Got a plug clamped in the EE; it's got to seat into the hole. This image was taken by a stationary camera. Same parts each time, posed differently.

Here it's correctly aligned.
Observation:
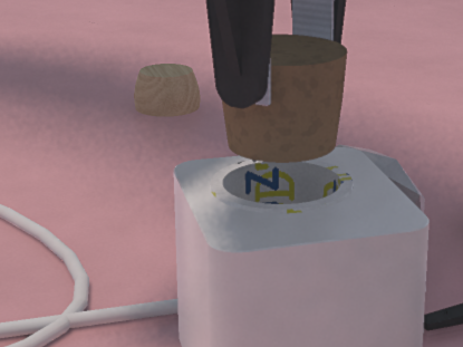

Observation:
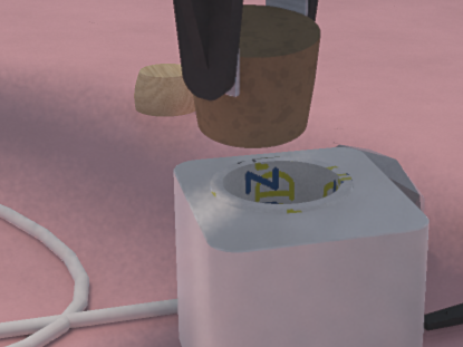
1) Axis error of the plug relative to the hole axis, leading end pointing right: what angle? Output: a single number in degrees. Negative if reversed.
-1
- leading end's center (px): (252, 121)
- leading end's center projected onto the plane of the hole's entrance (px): (253, 184)
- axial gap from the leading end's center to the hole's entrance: 0.017 m

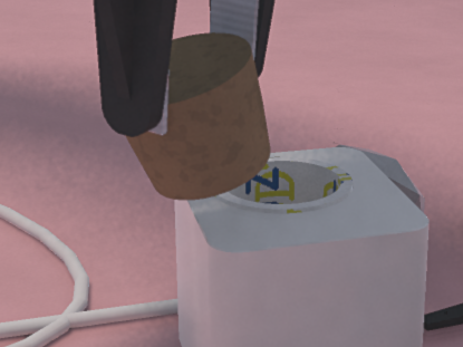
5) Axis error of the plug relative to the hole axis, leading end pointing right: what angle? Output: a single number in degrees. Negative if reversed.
15
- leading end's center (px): (211, 164)
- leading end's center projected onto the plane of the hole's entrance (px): (213, 227)
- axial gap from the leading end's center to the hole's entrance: 0.016 m

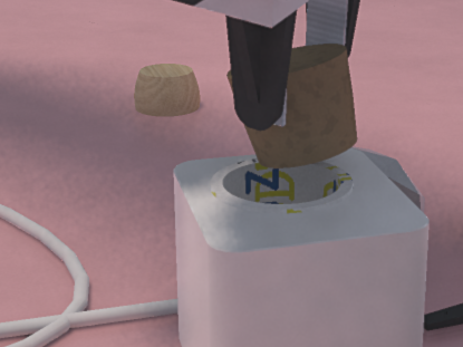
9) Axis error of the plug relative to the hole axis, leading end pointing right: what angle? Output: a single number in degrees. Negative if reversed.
14
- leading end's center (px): (308, 149)
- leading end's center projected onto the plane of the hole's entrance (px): (307, 164)
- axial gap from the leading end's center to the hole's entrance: 0.004 m

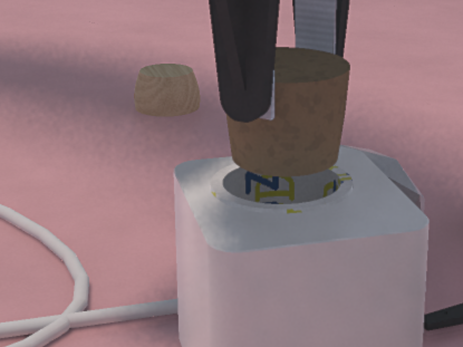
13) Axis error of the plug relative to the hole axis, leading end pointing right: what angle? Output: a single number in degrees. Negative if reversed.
0
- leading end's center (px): (285, 156)
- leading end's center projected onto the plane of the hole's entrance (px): (285, 177)
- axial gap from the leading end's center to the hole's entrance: 0.006 m

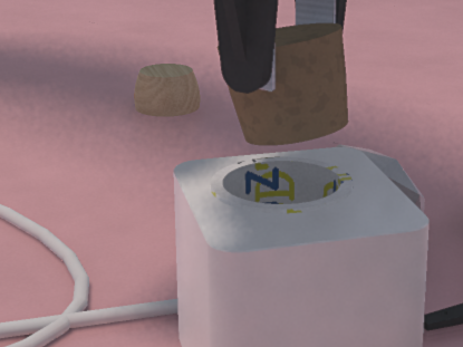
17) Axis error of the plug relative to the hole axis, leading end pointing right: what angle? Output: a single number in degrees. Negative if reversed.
11
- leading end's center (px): (296, 129)
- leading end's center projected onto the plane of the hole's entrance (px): (296, 172)
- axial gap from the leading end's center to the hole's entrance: 0.012 m

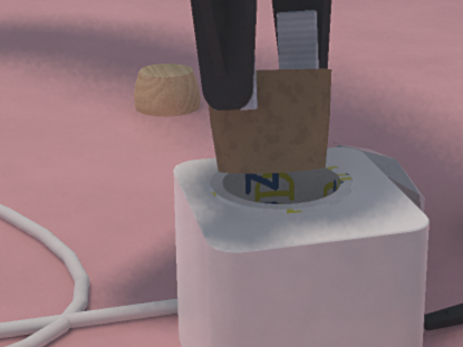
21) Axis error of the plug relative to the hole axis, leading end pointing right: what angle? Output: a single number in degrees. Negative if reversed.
2
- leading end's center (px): (272, 168)
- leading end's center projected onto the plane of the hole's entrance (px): (272, 183)
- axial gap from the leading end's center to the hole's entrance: 0.004 m

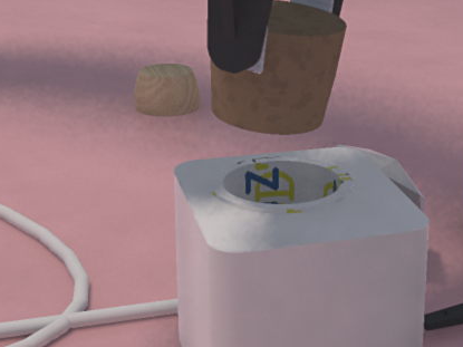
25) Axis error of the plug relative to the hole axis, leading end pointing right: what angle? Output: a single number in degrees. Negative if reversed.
-7
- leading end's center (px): (267, 114)
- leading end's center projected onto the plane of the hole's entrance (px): (267, 190)
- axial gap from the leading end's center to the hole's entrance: 0.021 m
